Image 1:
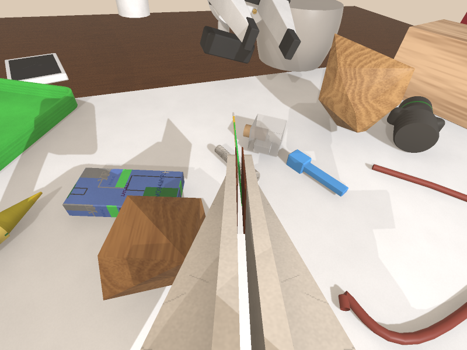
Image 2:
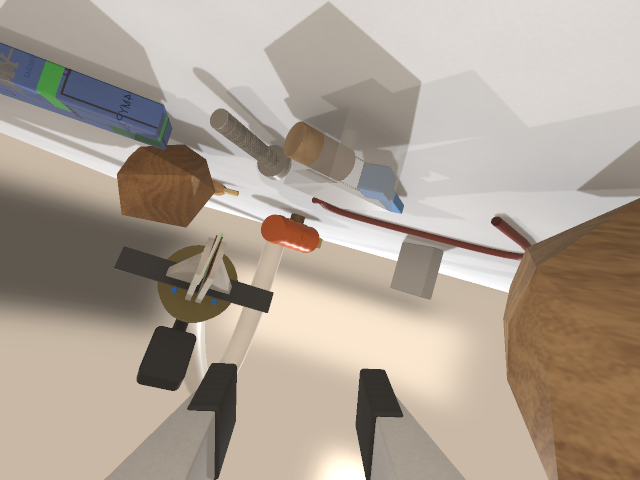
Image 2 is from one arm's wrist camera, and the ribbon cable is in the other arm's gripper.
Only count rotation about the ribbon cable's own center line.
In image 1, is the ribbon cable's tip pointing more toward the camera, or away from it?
Away
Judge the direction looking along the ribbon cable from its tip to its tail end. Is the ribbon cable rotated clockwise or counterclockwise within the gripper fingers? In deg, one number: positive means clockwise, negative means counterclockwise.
4
